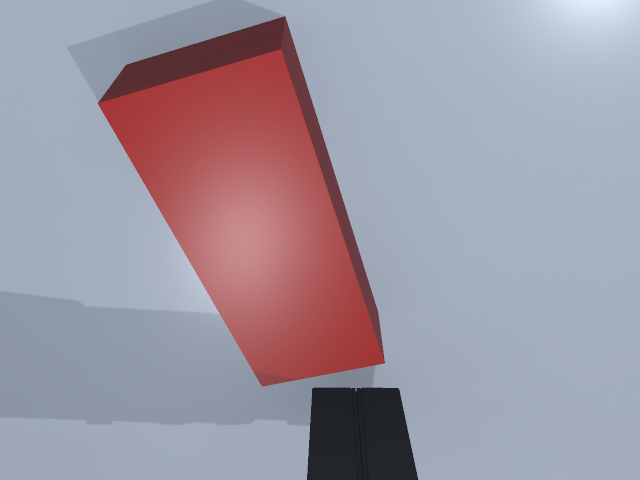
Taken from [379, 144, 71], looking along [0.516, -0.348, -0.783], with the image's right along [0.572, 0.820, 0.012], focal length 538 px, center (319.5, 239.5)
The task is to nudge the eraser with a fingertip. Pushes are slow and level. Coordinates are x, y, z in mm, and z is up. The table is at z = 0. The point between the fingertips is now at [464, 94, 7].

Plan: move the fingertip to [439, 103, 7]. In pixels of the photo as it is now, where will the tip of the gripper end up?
[320, 338]

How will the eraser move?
It slides along with almost no turn.
